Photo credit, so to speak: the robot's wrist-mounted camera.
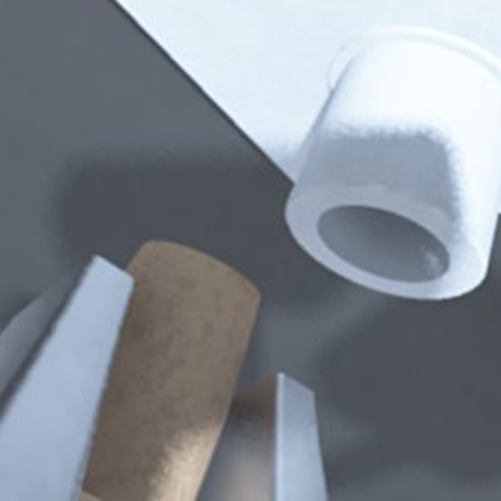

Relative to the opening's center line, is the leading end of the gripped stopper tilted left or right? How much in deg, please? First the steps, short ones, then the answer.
Leading end at [201, 273]
20 mm back along its center line: [106, 464]
If it were straight, that would be at [110, 463]
The difference has a component of 5.6 px left
At about 10.05 px/mm, that's 5.6 / 10.05 = 0.6 mm
Its tail end leans asin(0.6 / 20) = 2° that way, so its leading end points right
So: right, 2°
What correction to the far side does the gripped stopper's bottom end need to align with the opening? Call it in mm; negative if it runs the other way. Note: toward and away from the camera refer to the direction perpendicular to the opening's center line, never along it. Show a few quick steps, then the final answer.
Leading end at [201, 273], opening at [382, 245]
Gap along the axis ≈ 14.4 mm
Pushed straight in, it lands at [251, 169]
Its miss has a component of 22.5 px to the near side
Scale that way ≈ 3.66 px/mm
Offset = 22.5 / 3.66 = 6.1 mm
So: 6.1
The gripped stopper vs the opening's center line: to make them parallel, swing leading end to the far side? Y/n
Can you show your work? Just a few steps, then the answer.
Leading end at [201, 273]
20 mm back along its center line: [106, 464]
If it were straight, that would be at [110, 463]
The difference has a component of 4.6 px to the far side
At about 2.3 px/mm, that's 4.6 / 2.3 = 2.0 mm
Its tail end leans asin(2.0 / 20) = 6° that way, so its leading end points to the near side
So: yes
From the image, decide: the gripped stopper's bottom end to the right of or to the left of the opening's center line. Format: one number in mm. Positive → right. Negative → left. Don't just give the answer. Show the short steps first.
Leading end at [201, 273], opening at [382, 245]
Gap along the axis ≈ 14.4 mm
Pushed straight in, it lands at [251, 169]
Its miss has a component of 150.0 px left
Scale that way ≈ 7.62 px/mm
Offset = 150.0 / 7.62 = 19.7 mm
So: -19.7
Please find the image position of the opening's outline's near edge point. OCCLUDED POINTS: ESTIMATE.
[399, 214]
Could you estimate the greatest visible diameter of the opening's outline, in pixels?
140 px
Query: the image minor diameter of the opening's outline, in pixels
65 px
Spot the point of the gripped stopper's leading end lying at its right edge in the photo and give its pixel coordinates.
[260, 299]
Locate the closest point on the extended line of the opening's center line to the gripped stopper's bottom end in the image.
[348, 353]
